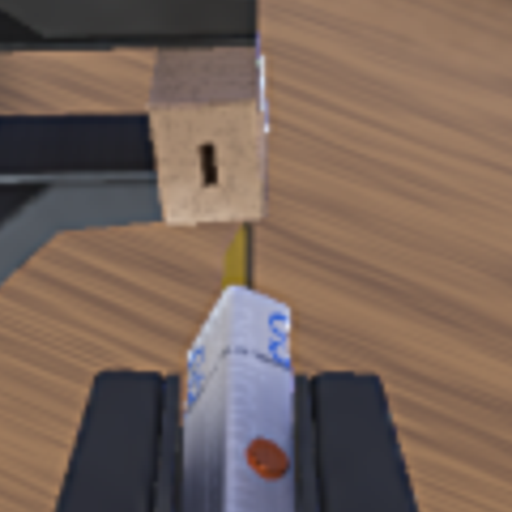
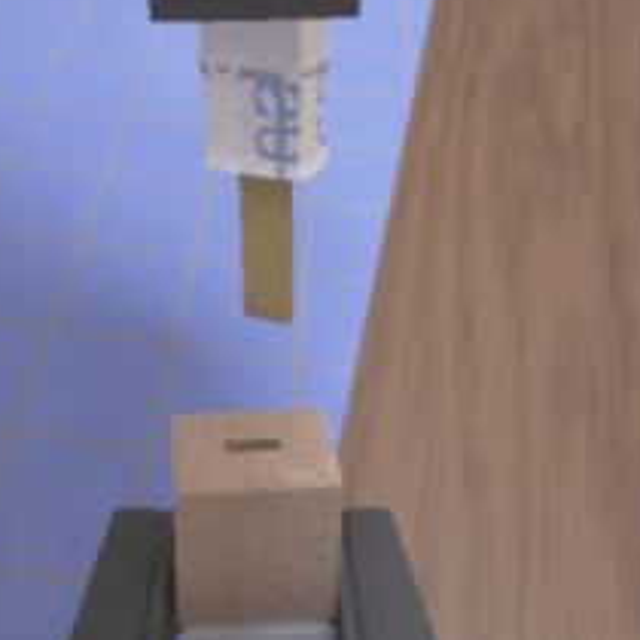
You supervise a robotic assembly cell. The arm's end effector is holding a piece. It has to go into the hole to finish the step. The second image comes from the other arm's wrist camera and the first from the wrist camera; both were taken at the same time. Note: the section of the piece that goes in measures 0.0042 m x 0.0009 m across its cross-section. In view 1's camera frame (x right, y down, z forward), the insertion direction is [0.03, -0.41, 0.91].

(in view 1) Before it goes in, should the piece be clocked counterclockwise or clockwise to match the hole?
counterclockwise
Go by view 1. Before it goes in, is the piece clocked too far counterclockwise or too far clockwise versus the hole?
clockwise
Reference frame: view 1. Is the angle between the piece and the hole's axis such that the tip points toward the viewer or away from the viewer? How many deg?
2° away
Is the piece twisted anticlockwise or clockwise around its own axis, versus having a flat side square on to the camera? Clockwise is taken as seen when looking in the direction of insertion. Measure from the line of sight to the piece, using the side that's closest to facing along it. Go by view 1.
clockwise
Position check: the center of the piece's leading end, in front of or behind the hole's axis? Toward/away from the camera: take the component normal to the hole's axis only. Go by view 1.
behind
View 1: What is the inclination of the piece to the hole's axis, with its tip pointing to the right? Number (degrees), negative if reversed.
-1
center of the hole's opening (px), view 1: (208, 165)
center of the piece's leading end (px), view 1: (238, 239)
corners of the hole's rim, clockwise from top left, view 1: (198, 144), (213, 143), (218, 185), (203, 186)
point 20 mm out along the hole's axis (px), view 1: (199, 294)
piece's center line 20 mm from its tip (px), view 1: (237, 389)
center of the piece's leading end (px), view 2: (268, 318)
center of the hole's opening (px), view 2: (253, 445)
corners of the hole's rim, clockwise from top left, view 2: (224, 441), (280, 438), (282, 449), (225, 452)
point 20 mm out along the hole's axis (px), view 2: (254, 231)
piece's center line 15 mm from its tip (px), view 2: (264, 146)
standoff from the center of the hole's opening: 10.6 mm
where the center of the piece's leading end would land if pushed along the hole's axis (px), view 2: (266, 422)
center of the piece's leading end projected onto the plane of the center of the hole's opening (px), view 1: (240, 176)
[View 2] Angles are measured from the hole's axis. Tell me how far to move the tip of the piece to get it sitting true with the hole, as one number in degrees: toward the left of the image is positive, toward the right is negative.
2°
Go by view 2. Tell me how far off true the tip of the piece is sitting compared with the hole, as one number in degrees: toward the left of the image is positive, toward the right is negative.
-2°
